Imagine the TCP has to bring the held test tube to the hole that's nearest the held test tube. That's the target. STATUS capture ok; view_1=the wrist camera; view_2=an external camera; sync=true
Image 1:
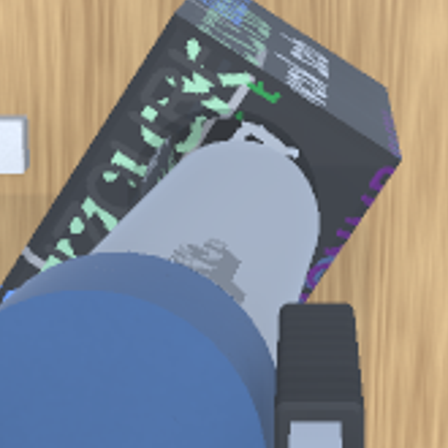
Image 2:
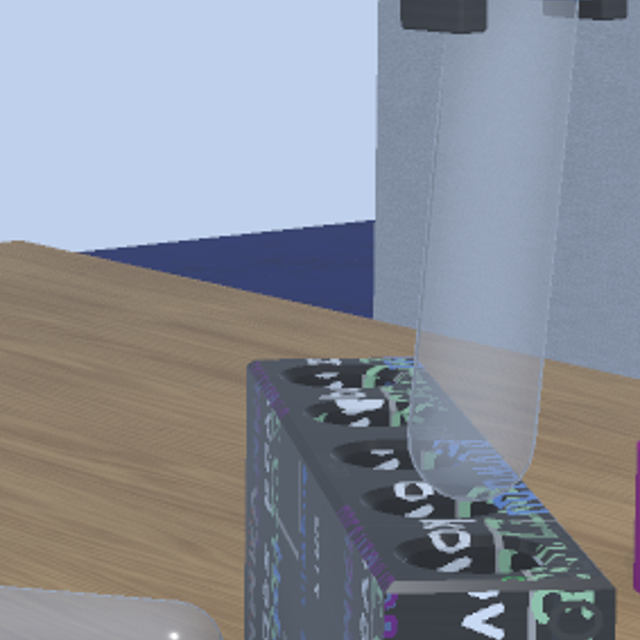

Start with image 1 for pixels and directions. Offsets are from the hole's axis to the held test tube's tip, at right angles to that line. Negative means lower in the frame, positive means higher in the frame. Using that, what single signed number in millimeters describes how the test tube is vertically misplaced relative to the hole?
+2.0 mm
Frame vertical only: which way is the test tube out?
Toward the top
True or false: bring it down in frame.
True
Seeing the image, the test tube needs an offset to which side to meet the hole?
The left
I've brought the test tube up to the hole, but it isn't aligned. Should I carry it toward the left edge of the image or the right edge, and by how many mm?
The left edge, 4.5 mm
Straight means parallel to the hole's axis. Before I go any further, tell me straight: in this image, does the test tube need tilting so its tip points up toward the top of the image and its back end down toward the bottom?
Yes
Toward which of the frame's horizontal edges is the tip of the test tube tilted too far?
Toward the bottom edge
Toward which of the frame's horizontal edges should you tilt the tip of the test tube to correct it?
Toward the top edge
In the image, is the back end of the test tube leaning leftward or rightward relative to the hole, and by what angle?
Leftward, 3°
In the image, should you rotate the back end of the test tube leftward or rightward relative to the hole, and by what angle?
Rightward, 3°
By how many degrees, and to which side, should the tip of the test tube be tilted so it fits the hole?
3° to the left
